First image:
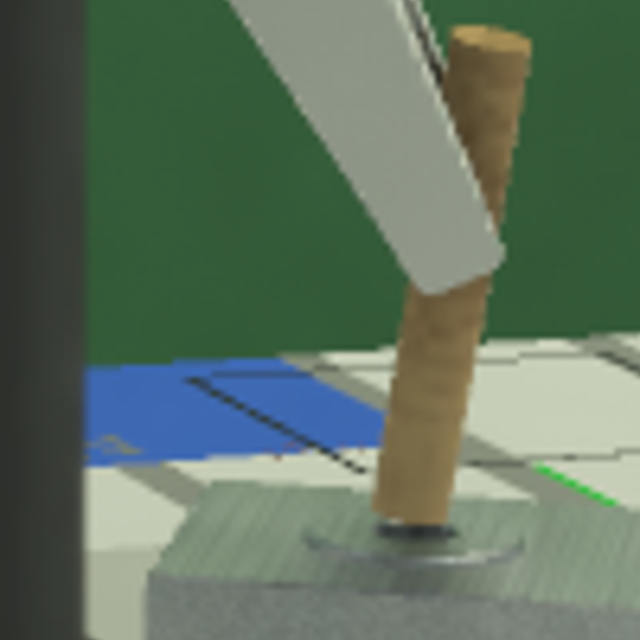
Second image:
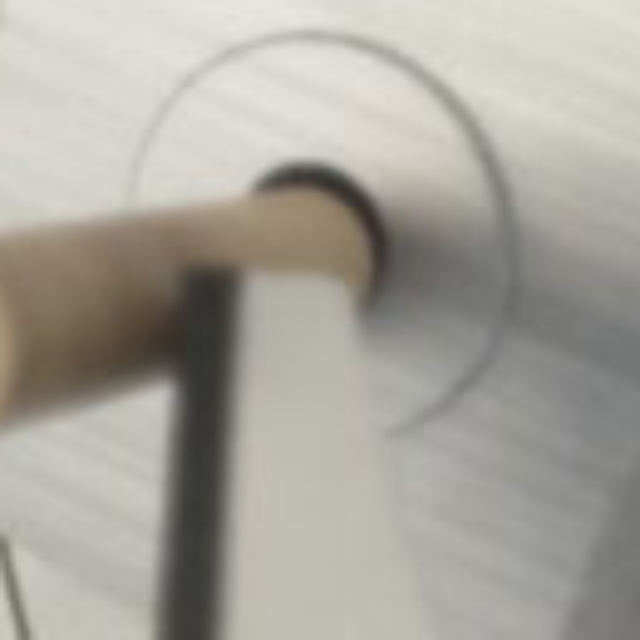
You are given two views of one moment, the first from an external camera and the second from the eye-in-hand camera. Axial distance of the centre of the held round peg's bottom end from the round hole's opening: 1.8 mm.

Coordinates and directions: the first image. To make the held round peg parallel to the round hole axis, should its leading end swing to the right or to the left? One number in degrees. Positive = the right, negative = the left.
+7
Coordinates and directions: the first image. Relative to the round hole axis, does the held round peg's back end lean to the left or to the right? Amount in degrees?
right, 7 degrees
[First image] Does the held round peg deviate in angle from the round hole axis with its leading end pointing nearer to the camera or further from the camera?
further
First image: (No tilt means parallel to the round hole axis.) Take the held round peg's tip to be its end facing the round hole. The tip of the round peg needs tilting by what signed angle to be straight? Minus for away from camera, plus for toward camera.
+5°
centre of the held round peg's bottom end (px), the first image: (409, 511)
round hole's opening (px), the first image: (415, 530)
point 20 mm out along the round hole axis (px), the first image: (423, 316)
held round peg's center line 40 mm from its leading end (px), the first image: (482, 91)
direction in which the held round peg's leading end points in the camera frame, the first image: [-0.17, 0.89, 0.42]
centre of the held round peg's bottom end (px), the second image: (298, 264)
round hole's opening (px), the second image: (310, 244)
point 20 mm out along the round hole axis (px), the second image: (126, 318)
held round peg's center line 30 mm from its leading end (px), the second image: (69, 315)
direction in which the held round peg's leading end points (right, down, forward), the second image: [0.28, -0.13, 0.95]
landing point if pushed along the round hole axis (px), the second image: (313, 258)
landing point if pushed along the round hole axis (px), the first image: (408, 531)
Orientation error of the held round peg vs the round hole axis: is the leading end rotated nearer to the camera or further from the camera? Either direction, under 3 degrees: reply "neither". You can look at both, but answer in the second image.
further
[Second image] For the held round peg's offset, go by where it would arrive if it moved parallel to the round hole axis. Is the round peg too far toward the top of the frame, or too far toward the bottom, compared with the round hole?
Too far toward the bottom
